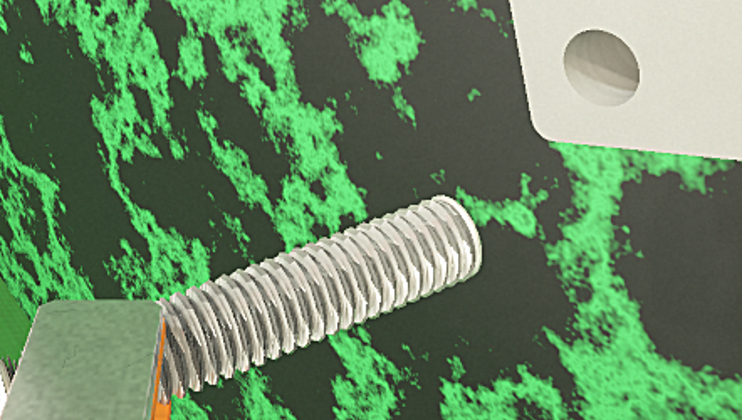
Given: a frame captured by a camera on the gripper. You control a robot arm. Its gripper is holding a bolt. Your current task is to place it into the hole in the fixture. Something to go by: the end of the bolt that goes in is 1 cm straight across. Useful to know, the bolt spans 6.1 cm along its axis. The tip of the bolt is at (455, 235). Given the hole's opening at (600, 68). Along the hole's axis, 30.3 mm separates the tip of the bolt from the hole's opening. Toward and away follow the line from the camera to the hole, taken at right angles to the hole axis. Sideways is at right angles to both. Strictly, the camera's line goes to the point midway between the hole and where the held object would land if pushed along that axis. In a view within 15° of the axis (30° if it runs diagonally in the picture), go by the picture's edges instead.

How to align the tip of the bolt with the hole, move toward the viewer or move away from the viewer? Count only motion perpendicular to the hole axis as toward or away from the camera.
toward
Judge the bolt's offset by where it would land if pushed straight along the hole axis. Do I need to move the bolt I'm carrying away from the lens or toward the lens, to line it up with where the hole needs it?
I need to move it toward the lens.
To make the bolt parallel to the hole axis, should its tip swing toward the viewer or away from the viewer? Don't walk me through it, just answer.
away
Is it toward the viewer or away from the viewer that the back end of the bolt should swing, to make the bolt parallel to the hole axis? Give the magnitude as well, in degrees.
9 degrees toward
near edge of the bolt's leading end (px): (475, 222)
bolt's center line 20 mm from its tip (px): (304, 295)
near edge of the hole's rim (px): (629, 47)
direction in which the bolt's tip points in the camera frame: [0.89, -0.24, 0.40]
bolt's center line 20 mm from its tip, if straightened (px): (333, 321)
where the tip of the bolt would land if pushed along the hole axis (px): (595, 137)
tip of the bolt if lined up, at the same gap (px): (455, 158)
